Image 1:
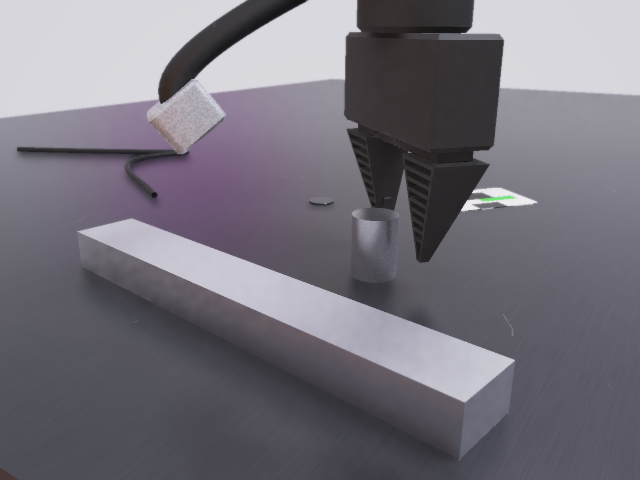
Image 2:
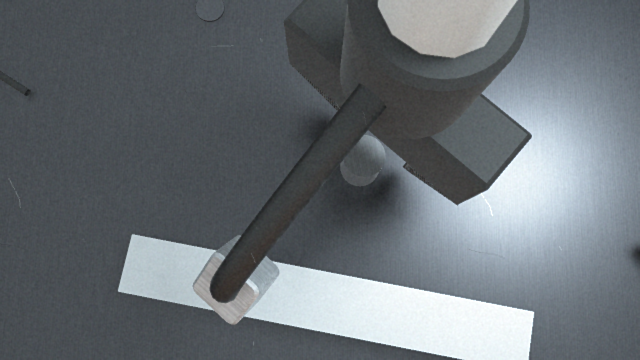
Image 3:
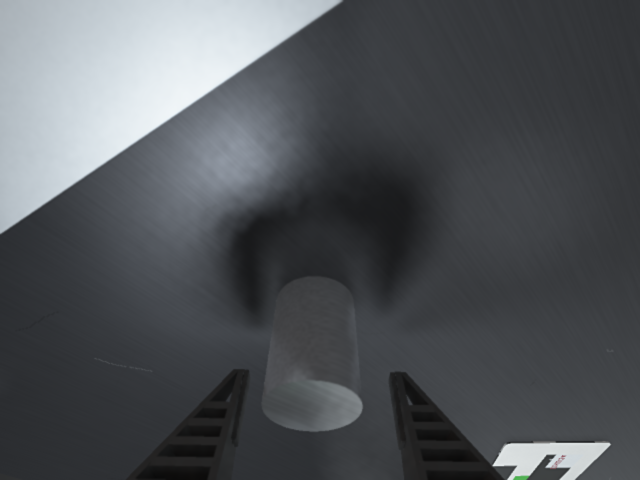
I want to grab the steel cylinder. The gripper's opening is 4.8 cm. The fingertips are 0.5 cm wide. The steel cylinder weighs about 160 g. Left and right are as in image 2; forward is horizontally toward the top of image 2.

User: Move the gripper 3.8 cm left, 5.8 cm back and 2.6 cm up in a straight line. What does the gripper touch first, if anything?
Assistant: Nothing
